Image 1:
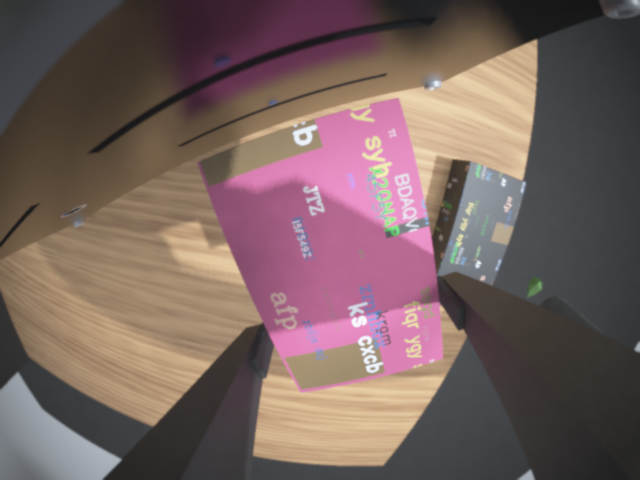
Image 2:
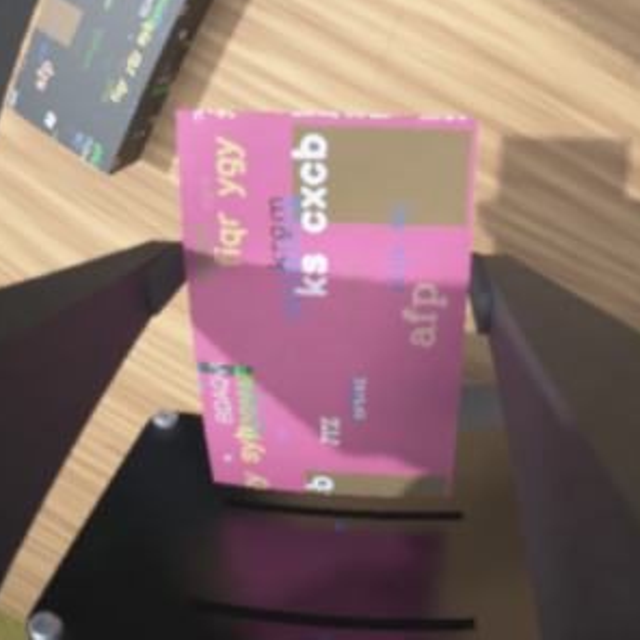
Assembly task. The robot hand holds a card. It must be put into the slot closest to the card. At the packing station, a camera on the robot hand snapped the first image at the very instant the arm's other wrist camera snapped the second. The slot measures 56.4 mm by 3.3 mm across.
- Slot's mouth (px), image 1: (275, 105)
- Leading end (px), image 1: (293, 125)
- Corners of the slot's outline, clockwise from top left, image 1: (175, 146), (388, 72), (385, 76), (181, 146)
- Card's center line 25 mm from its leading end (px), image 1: (323, 219)
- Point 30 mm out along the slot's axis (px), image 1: (312, 218)
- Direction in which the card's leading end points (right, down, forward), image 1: [-0.29, -0.91, -0.31]
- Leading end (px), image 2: (330, 492)
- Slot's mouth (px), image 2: (341, 513)
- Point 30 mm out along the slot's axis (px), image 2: (337, 416)
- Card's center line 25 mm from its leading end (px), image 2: (326, 409)
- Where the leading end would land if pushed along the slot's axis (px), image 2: (331, 510)
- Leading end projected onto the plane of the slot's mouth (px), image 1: (285, 102)

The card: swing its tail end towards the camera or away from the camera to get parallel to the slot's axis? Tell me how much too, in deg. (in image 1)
0 degrees

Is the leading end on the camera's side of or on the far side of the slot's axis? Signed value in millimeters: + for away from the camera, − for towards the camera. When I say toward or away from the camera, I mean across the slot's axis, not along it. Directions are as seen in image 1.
+0.5

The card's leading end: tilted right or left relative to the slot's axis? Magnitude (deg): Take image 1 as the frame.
0 degrees

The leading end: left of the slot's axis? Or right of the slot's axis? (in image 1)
Right
